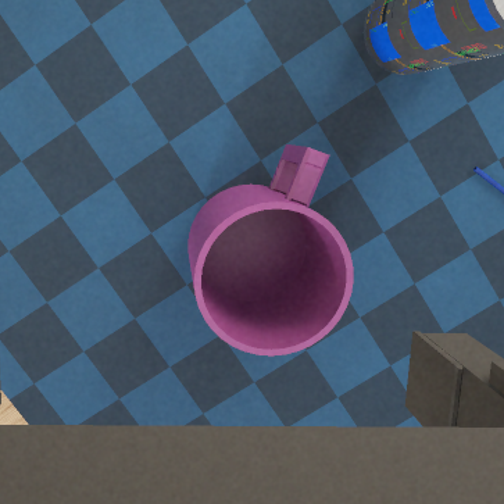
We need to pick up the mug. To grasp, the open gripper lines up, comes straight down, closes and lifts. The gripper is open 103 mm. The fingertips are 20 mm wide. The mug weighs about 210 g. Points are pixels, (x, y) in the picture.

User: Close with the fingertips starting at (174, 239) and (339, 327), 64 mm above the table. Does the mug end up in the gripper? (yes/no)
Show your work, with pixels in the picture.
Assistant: Way in: clear.
The fingers overlap it by 22 mm from their tips.
Width at the pads: 79 mm
Once gripped, the pads press on it head-on.
Weight: about 210 g
Center of mass: (261, 248), 15 mm horizontally from the middle of where it's gripped
The pads can hold that.
Answer: yes
